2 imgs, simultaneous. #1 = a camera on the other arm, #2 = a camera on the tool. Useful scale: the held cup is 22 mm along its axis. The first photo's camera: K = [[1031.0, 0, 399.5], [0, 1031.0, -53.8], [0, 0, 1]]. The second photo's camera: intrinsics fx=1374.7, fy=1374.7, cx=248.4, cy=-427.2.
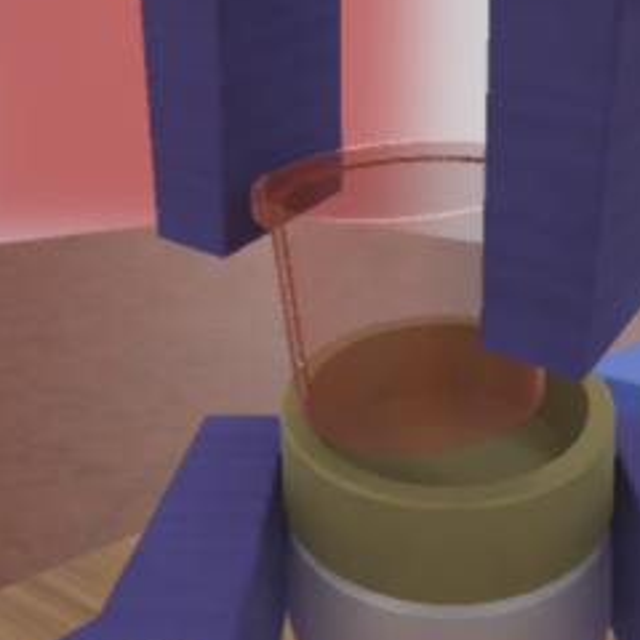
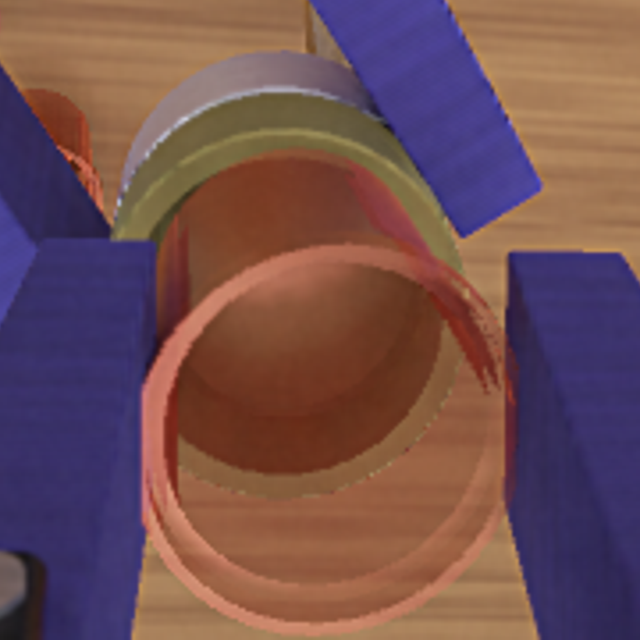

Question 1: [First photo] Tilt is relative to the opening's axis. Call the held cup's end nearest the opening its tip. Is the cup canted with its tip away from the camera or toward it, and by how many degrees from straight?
Tip toward the camera, 6°
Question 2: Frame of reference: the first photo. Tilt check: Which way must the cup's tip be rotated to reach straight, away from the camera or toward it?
The tip must be rotated 6° away from the camera.
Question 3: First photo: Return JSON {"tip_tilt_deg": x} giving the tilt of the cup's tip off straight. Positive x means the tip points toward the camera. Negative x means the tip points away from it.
{"tip_tilt_deg": 6}
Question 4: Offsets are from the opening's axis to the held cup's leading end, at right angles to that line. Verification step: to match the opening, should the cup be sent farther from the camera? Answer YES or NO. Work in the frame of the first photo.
YES
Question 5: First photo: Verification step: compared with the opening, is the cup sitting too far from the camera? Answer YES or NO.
NO
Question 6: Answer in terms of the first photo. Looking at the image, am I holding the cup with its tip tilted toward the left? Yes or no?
No
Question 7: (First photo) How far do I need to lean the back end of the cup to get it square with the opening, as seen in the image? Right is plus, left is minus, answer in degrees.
4°
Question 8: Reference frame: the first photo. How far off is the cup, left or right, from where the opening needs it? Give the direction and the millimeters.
2.7 mm left
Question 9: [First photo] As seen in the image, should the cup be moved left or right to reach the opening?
Right
